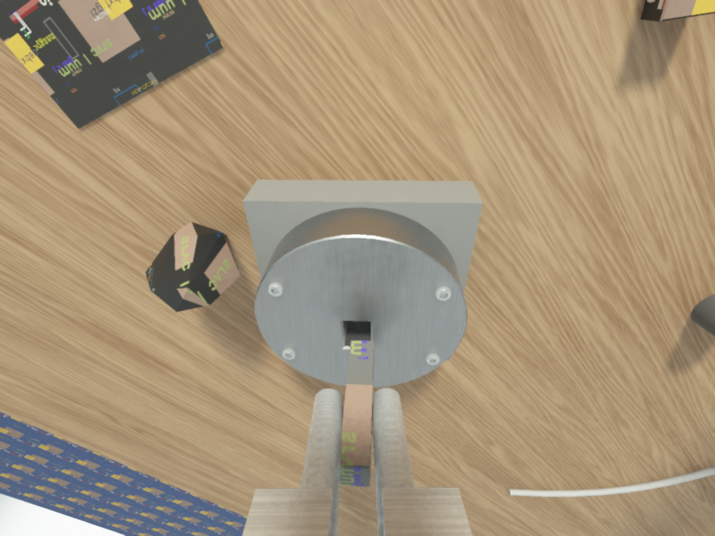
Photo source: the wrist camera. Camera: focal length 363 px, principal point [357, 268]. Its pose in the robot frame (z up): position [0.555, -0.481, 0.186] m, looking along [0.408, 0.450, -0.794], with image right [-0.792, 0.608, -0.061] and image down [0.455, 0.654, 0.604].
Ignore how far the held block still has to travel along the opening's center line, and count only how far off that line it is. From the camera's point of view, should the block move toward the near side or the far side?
Toward the near side.
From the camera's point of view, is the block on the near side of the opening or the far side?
The far side.
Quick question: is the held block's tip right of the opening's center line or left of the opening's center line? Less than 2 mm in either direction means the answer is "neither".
Right
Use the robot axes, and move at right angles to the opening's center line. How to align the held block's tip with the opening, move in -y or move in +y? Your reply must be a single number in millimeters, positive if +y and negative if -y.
-6
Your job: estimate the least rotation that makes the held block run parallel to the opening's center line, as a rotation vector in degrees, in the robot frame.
[0, 0, 0]
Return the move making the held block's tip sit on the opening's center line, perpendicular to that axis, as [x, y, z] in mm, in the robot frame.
[-0.5, -5.6, 0.0]
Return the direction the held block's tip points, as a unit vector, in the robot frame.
[0.00, 0.00, -1.00]
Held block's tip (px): [362, 350]
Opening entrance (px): [357, 335]
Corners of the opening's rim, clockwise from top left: [342, 322], [371, 323], [370, 348], [344, 347]
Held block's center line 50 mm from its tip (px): [356, 452]
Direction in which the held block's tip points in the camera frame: [0.06, -0.60, 0.79]
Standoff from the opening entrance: 5 mm
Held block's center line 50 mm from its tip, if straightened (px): [356, 452]
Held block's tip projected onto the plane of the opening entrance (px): [363, 342]
